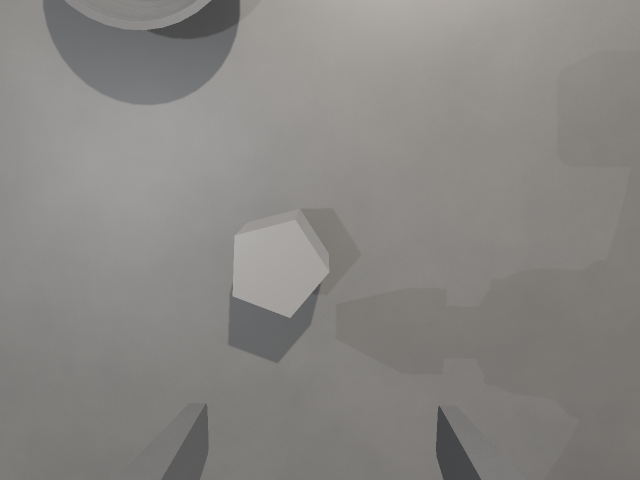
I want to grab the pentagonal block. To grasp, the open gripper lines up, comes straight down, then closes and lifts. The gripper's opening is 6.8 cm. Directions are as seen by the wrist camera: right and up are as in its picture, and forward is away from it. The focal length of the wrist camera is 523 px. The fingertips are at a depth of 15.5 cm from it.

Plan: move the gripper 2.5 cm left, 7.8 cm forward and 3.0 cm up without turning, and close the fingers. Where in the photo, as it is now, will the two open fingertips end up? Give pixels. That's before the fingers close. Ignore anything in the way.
(189, 296) and (341, 298)

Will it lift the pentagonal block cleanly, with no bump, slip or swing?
Yes.

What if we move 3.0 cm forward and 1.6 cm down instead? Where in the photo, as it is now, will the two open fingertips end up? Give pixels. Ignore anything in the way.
(225, 441) and (418, 443)

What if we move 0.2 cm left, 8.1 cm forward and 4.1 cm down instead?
(242, 452) and (392, 454)
